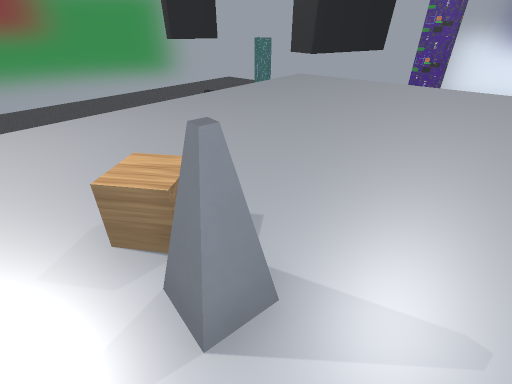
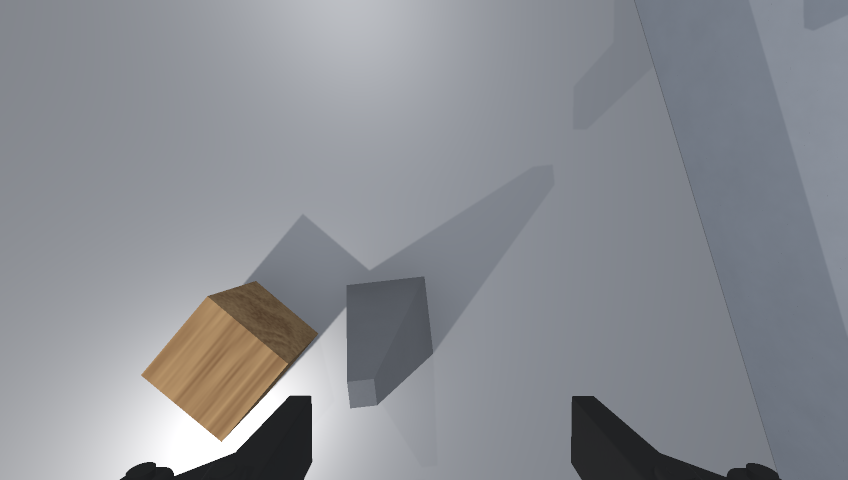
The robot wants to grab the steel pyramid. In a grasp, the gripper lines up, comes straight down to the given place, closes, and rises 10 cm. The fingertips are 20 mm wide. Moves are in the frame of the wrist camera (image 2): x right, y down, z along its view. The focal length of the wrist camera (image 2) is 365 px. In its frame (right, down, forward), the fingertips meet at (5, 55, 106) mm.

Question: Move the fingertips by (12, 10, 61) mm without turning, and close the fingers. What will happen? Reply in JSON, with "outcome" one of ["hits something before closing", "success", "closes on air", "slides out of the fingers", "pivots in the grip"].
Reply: {"outcome": "hits something before closing"}

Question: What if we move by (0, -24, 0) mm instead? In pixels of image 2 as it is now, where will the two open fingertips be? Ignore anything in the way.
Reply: (311, 348) and (571, 348)

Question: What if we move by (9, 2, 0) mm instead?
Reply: (342, 437) and (602, 437)

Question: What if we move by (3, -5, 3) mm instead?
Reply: (325, 407) and (576, 407)
